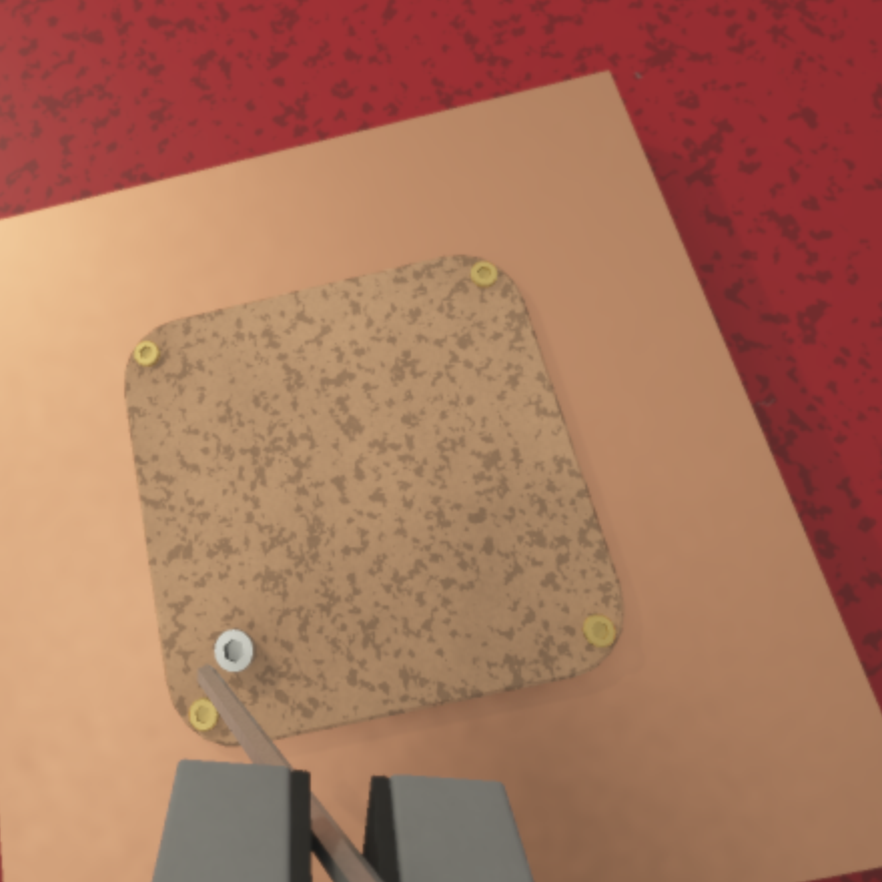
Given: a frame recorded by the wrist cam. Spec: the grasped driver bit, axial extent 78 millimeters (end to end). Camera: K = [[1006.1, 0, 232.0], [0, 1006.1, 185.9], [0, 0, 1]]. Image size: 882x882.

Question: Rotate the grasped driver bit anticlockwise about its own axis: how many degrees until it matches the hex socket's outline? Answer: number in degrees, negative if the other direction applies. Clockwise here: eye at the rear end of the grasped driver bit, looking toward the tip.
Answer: 15
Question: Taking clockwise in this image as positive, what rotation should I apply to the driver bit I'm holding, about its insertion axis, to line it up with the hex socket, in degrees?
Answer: -15°
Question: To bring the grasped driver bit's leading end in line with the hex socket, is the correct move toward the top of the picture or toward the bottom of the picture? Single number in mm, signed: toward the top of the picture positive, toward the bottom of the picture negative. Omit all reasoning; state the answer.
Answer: 3.1
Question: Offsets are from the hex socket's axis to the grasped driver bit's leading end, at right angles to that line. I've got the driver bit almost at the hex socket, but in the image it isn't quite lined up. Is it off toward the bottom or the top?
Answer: bottom
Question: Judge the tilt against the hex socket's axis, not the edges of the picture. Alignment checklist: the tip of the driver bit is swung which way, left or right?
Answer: left
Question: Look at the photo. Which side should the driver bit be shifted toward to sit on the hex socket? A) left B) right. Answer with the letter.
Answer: B
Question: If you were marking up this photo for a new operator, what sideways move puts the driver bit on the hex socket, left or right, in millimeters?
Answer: Right, 2.1 mm
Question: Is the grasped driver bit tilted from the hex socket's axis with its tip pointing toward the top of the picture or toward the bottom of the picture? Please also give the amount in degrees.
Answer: up, 11°
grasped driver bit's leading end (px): (206, 674)
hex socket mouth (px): (233, 650)
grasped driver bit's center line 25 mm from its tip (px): (240, 722)
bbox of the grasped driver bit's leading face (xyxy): [196, 663, 215, 685]
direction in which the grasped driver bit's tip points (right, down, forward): [-0.19, 0.24, 0.95]
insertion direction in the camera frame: [0.16, 0.41, 0.90]
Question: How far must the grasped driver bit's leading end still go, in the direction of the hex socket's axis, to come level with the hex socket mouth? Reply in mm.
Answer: Can't tell exactly when looking along the axis: roughly 0 to 15 mm. A look from the side would settle it.
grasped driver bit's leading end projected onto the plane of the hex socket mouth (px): (220, 673)
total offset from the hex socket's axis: 3.8 mm
